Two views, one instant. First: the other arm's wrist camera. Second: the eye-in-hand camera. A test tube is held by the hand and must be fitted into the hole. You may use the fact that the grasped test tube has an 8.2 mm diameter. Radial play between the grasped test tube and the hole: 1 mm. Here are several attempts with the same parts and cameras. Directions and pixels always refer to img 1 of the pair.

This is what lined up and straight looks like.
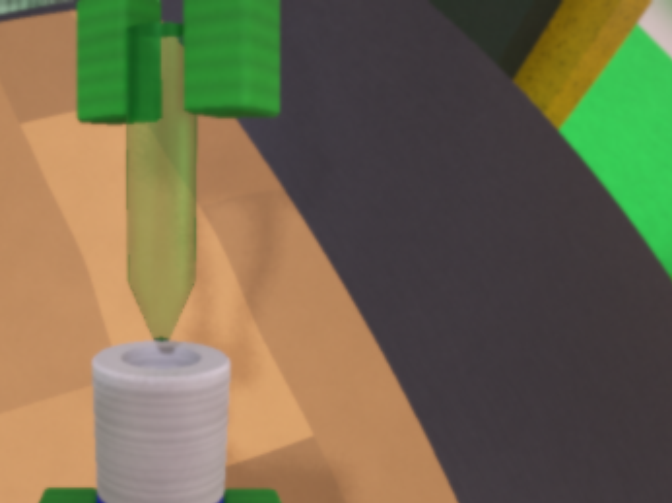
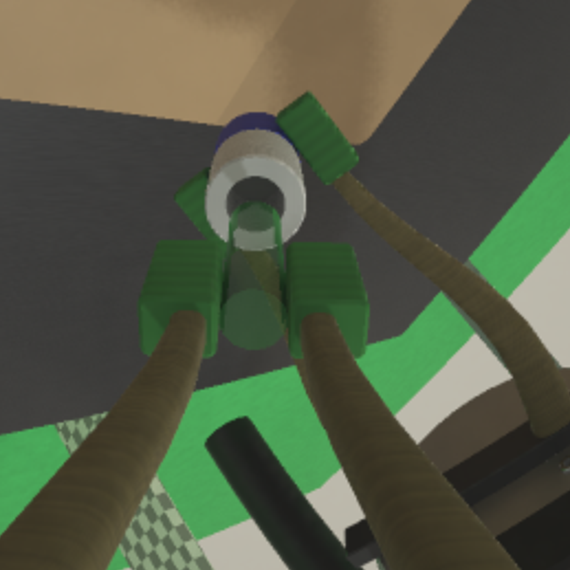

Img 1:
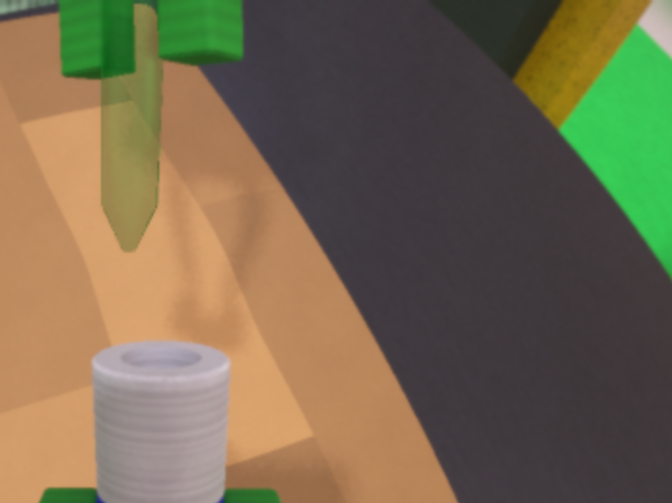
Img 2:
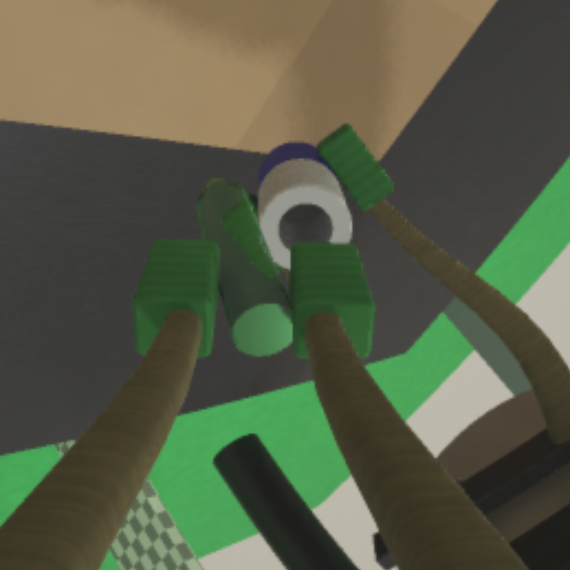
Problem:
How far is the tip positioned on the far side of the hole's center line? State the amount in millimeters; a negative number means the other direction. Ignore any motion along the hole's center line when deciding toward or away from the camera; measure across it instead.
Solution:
19.6
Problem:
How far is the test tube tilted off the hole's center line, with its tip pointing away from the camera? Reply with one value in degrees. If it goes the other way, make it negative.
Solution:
16

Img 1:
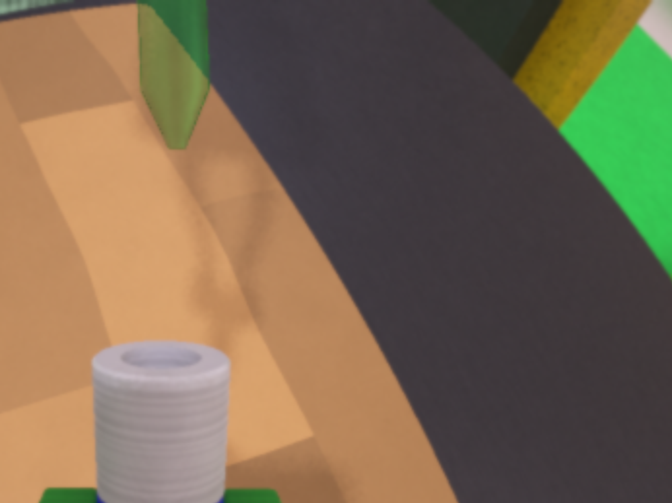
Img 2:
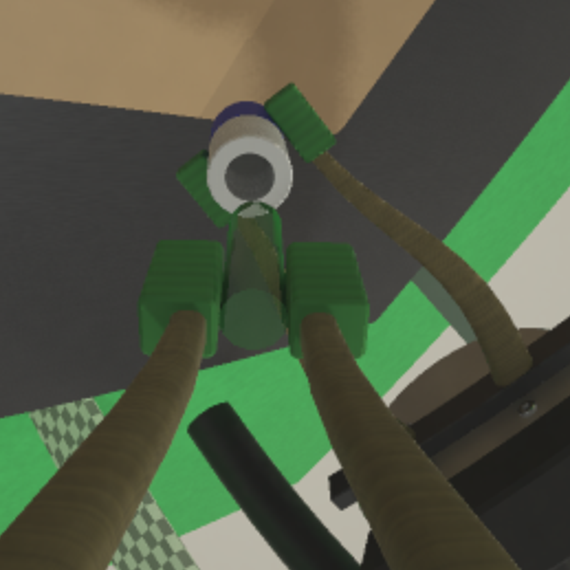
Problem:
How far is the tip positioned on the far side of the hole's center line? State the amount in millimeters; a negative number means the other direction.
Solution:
2.0
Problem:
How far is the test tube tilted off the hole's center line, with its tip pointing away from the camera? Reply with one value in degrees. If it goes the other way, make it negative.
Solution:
-2
